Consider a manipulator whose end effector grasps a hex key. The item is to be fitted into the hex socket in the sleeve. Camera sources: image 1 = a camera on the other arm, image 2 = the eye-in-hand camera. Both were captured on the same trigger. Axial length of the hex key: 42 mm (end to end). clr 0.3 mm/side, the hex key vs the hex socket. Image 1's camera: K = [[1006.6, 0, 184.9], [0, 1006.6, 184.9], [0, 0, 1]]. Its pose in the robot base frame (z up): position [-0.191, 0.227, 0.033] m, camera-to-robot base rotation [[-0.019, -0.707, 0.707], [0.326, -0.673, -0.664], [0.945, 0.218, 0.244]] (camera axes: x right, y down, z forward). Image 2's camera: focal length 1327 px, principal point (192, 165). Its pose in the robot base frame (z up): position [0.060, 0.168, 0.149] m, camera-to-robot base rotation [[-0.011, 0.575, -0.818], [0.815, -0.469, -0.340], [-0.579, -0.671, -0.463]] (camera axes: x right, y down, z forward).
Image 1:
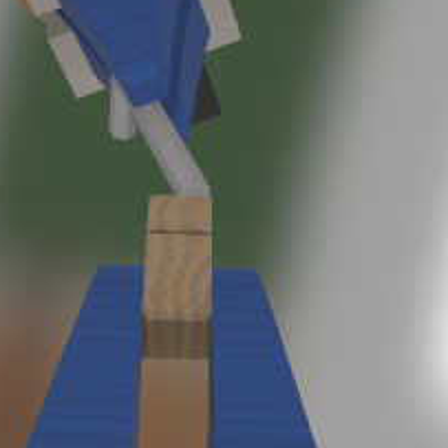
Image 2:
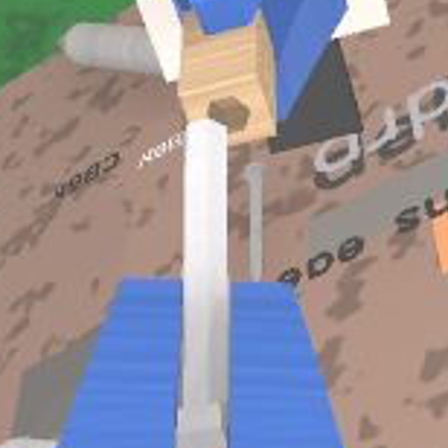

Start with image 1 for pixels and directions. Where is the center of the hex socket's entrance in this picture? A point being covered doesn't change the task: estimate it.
(179, 217)
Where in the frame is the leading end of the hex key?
(196, 197)
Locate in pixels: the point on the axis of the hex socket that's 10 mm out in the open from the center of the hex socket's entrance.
(180, 173)
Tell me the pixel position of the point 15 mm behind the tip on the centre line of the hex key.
(166, 145)
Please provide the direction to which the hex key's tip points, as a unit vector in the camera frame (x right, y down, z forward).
[0.34, 0.60, -0.73]
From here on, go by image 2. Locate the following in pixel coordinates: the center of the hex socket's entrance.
(227, 115)
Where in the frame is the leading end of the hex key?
(205, 129)
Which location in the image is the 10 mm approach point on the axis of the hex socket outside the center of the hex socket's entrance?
(226, 158)
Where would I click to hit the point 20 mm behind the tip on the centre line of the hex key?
(204, 269)
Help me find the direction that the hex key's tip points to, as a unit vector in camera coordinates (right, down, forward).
[0.01, -0.81, 0.58]
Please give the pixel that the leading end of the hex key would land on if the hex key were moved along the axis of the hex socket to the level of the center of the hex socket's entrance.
(206, 102)
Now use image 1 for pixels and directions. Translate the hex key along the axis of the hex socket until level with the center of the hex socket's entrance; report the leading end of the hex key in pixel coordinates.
(196, 226)
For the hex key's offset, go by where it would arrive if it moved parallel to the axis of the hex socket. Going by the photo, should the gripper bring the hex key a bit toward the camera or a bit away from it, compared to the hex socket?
A bit toward the camera, 2.0 mm.
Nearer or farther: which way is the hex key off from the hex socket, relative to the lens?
Farther
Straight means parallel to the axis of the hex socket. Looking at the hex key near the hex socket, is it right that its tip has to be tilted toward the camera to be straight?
No
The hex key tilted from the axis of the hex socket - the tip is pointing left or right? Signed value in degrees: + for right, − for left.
+21
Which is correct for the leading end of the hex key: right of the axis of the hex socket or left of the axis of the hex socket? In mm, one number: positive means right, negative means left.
+2.6
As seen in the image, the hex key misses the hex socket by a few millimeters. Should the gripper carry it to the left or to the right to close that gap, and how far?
To the left, 2.6 mm
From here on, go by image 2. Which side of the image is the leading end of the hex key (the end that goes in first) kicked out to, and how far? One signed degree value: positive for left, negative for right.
2°
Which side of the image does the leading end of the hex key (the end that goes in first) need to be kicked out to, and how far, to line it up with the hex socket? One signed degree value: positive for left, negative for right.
-2°
